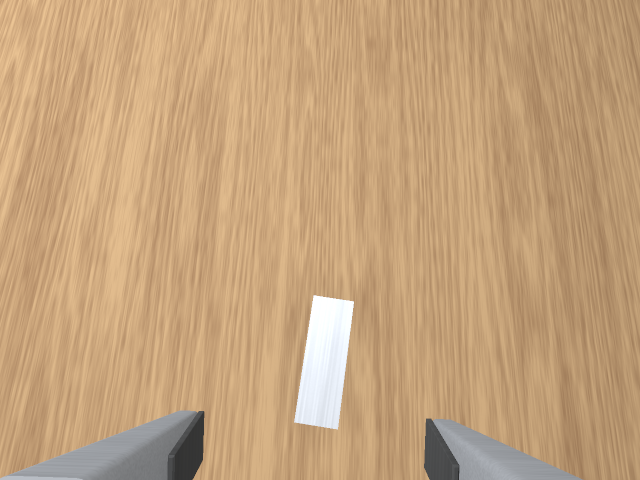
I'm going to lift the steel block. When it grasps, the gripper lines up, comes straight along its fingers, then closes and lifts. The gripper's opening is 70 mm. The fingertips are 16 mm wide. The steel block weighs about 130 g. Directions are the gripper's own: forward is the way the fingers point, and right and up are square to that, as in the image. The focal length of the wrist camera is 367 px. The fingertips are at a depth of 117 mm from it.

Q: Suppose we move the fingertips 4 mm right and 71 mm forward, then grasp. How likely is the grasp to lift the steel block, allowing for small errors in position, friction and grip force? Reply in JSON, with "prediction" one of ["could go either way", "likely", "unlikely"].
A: {"prediction": "likely"}
